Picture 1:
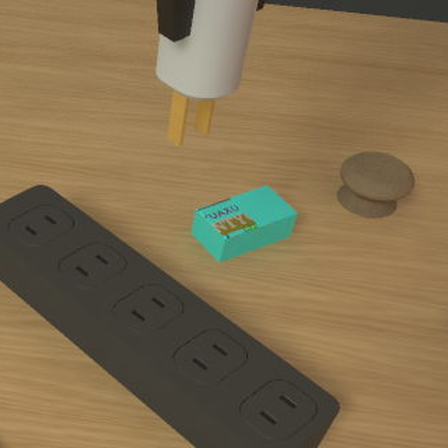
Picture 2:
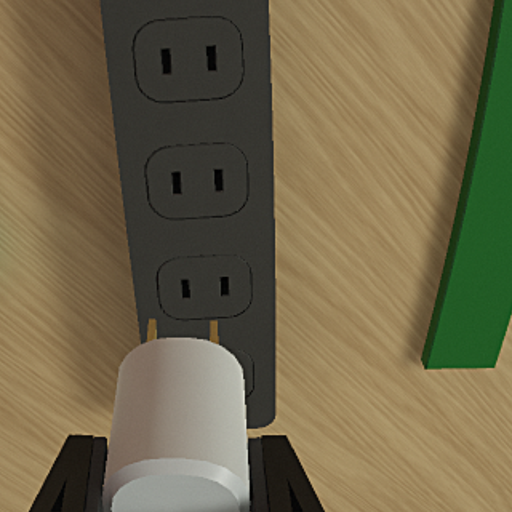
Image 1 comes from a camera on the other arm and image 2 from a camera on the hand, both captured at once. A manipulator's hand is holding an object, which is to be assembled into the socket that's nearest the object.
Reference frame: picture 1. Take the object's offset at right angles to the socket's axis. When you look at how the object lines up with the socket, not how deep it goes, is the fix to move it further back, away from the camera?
No

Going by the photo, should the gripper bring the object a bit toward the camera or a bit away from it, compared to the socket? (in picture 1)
A bit toward the camera, 1.6 mm.

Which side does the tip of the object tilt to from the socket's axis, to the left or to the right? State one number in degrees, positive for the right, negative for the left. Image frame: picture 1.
1

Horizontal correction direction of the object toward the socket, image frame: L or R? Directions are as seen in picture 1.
L

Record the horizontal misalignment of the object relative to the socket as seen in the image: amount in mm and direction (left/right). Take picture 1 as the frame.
4.4 mm right

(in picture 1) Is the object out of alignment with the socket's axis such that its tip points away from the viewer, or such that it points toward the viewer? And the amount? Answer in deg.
Toward, 2°

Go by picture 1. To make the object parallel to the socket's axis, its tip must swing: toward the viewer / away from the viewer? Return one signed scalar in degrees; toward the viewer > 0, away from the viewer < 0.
-2

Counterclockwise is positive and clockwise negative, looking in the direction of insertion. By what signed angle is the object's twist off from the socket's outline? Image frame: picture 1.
-4°

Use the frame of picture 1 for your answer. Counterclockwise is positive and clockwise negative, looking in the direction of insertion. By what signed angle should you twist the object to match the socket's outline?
+4°
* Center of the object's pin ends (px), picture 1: [188, 137]
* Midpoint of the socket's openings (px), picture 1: [148, 308]
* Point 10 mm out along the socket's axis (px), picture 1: [151, 291]
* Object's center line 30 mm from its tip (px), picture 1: [203, 39]
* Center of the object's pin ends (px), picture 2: [183, 330]
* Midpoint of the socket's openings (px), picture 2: [197, 182]
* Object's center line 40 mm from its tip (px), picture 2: [177, 476]
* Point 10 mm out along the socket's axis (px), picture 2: [197, 196]
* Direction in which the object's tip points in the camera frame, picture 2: [0.02, -0.53, 0.85]
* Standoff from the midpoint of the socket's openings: 77.6 mm
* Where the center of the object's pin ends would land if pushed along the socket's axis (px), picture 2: [183, 175]
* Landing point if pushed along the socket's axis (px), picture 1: [158, 307]

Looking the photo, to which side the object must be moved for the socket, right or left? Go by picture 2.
Right

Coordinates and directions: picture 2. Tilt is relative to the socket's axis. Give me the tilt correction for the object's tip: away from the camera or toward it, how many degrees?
Away from the camera, 2°

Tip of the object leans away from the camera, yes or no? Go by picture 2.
No
